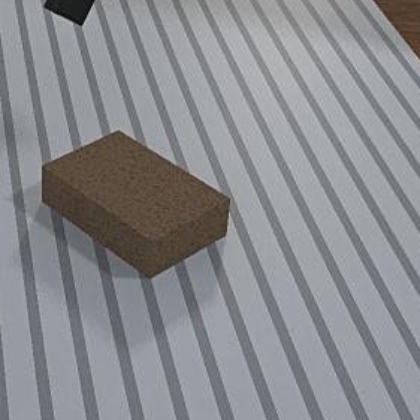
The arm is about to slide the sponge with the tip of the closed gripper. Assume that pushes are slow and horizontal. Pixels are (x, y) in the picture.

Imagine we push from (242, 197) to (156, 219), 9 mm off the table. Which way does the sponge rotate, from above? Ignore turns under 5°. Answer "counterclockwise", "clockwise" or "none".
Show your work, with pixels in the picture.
In the picture, it goes mostly left.
The center of mass is at (133, 200). Projected to the push's height, it's at (133, 205).
The push's line passes below the center of mass.
Pushing left, below the center of mass, turns it clockwise.
Answer: clockwise
